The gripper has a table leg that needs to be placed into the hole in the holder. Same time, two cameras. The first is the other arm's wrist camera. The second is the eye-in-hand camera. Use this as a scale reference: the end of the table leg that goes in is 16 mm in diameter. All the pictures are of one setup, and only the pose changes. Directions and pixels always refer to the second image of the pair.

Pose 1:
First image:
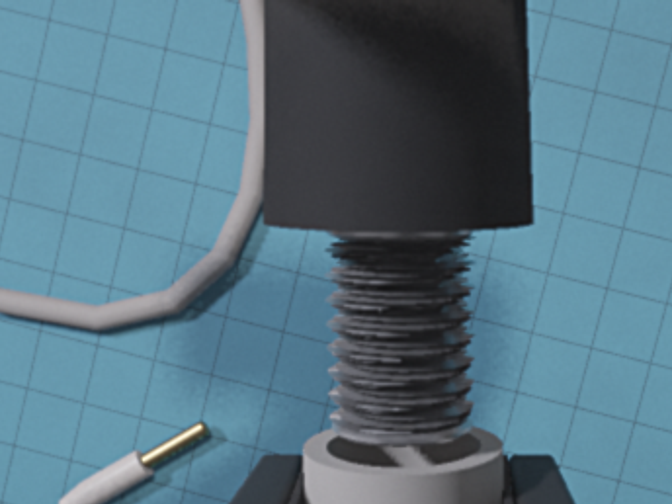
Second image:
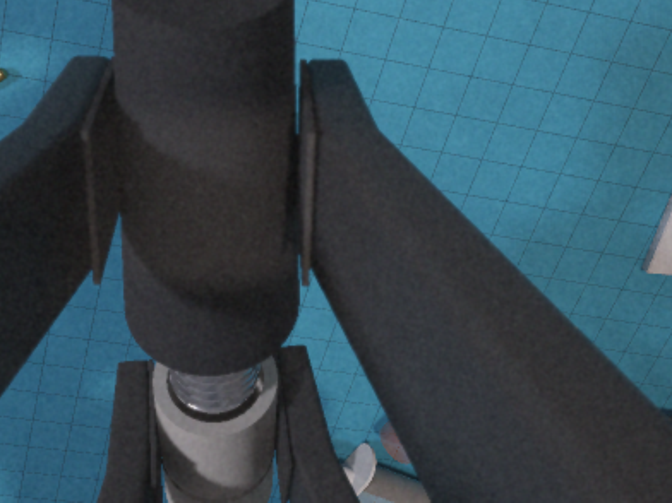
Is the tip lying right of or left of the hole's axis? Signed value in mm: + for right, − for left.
-0.1
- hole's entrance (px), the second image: (215,377)

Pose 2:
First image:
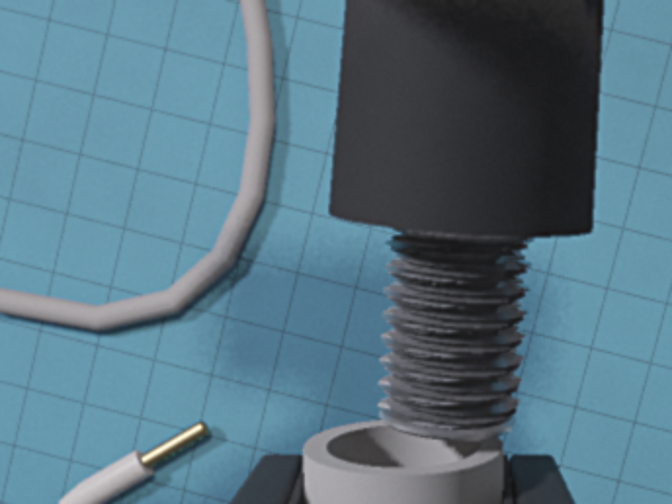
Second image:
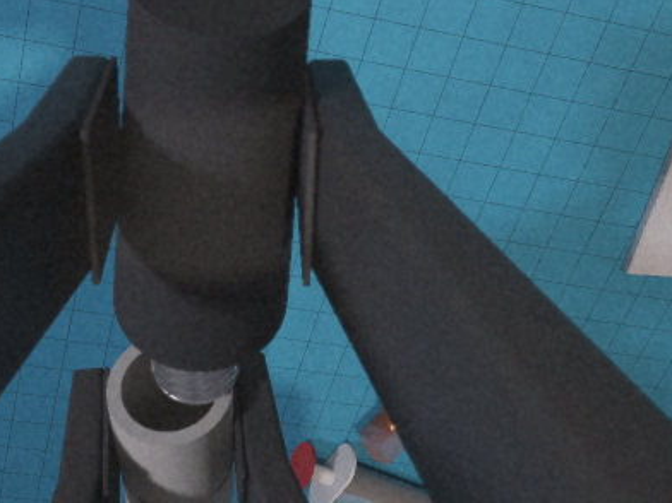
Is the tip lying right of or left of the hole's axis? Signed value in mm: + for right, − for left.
+4.9
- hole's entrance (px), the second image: (169,385)

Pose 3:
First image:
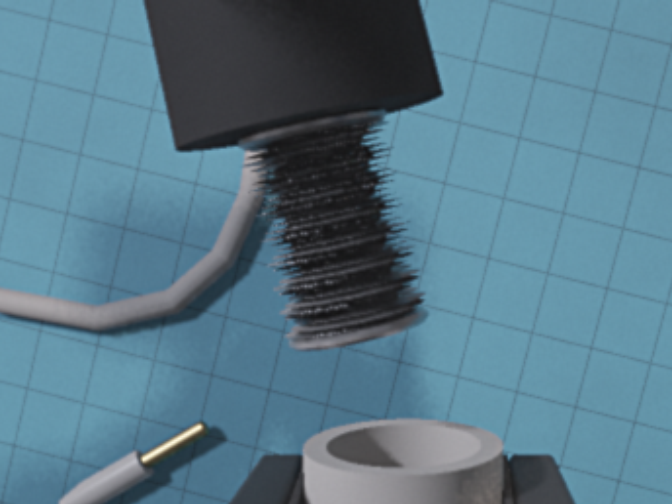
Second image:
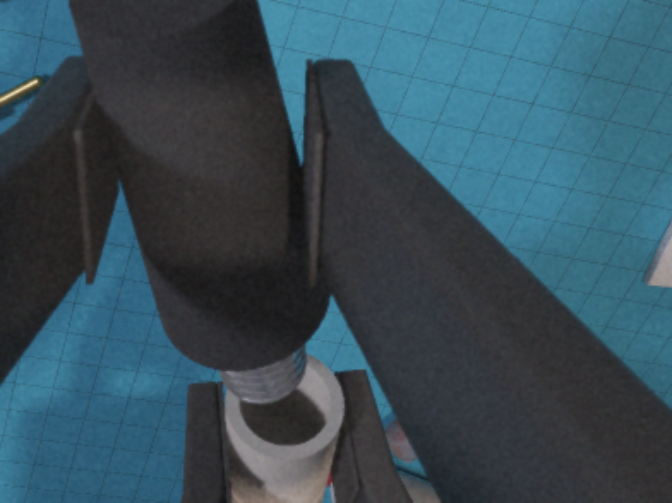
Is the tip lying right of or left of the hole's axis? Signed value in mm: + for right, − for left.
-4.6
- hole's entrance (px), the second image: (284,401)

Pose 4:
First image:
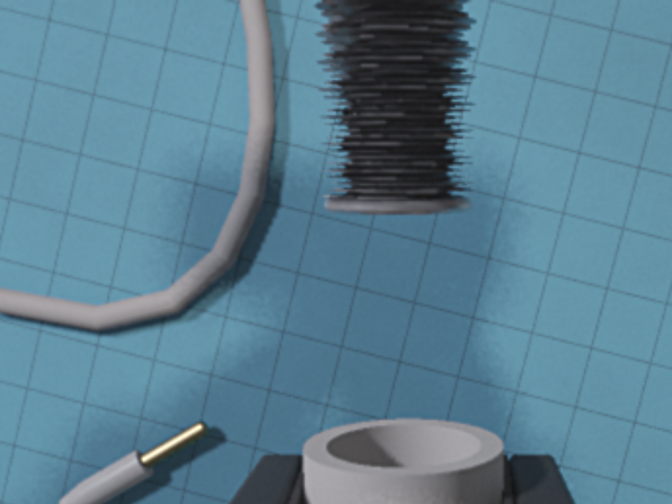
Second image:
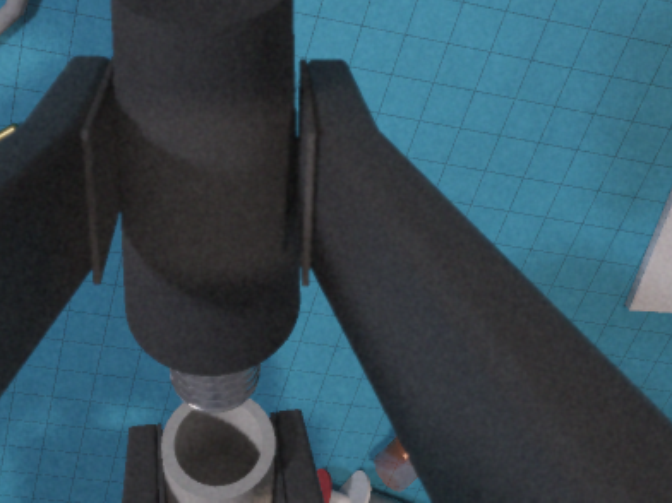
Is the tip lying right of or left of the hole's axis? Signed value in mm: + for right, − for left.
0.0
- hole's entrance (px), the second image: (218,442)

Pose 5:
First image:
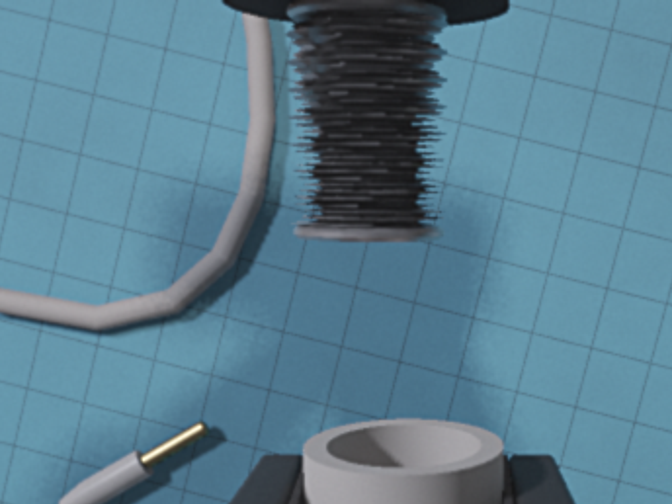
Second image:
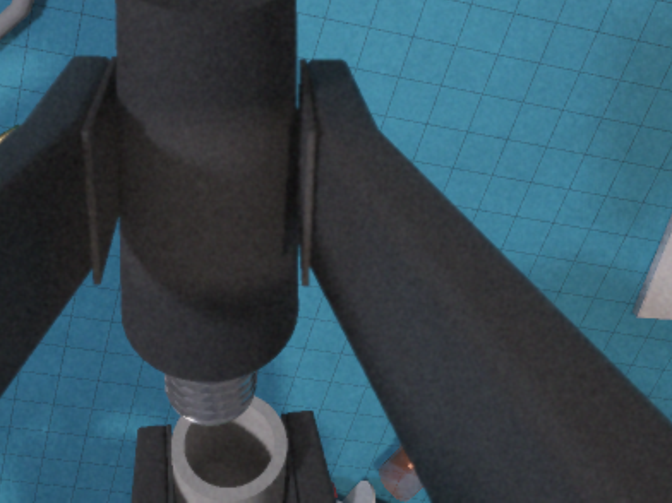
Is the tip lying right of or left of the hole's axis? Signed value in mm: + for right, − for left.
-3.0
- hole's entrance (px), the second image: (229,443)

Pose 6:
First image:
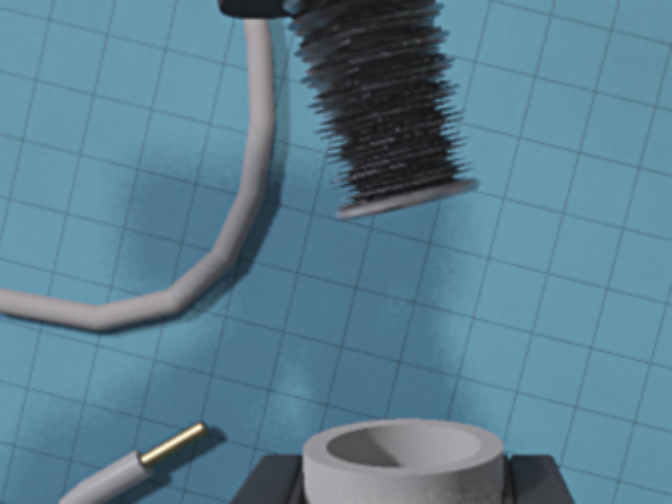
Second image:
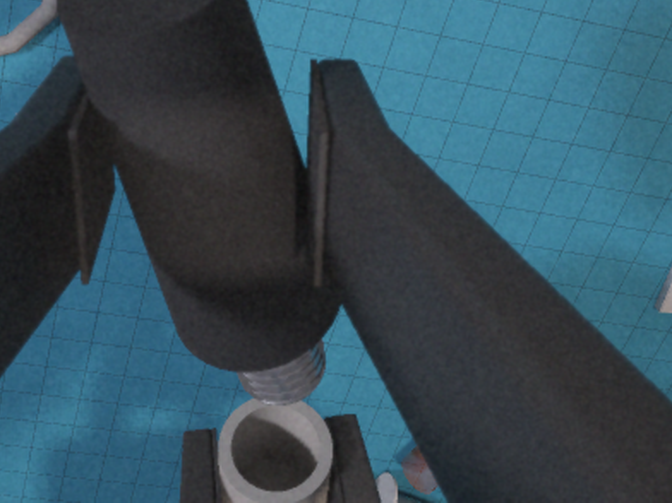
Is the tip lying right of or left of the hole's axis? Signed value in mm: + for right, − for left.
+0.6
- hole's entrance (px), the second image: (275,447)
